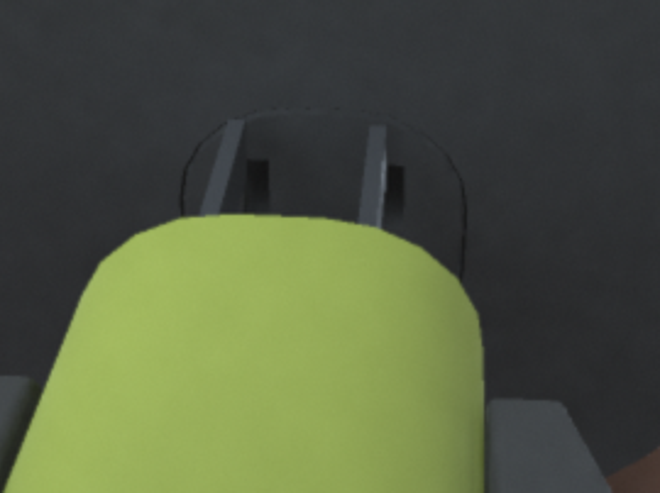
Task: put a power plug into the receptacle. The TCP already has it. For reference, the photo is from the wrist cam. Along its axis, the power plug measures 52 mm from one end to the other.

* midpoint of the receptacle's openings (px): (323, 236)
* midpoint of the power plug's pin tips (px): (308, 193)
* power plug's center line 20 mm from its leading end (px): (278, 357)
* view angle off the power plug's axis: 39°
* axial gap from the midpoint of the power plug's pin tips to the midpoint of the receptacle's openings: 1 mm
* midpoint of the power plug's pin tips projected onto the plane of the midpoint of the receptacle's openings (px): (310, 184)
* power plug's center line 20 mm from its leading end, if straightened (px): (278, 357)
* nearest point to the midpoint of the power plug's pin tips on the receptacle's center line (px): (321, 247)
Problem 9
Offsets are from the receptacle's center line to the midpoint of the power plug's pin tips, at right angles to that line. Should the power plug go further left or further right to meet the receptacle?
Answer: right
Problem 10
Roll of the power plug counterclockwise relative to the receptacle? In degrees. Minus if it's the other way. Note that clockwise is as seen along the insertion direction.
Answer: 0
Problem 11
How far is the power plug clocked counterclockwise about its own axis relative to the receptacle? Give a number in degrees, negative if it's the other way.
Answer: 0
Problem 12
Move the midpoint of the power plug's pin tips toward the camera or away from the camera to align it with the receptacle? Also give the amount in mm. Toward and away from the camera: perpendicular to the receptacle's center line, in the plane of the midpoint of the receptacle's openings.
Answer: 6 mm away
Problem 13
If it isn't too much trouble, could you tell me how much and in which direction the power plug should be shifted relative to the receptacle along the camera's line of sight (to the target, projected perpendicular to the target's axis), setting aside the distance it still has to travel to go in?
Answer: 6 mm away from the camera
